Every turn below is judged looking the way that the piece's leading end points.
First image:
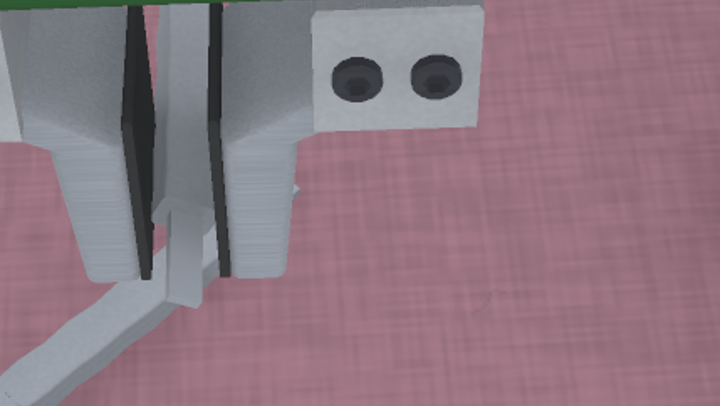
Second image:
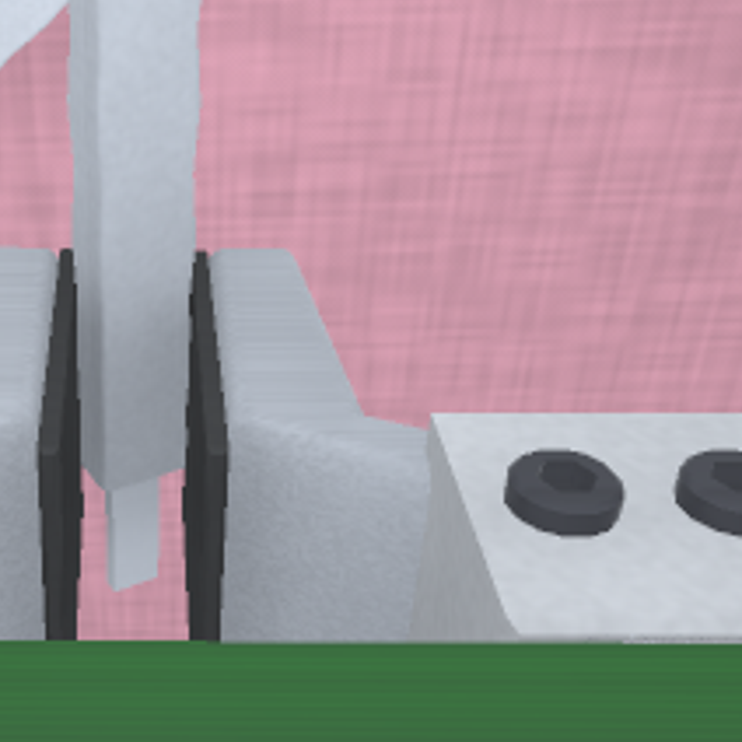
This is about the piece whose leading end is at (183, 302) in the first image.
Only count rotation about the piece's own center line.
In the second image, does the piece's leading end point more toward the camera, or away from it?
away

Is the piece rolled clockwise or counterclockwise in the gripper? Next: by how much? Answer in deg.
27 deg counterclockwise
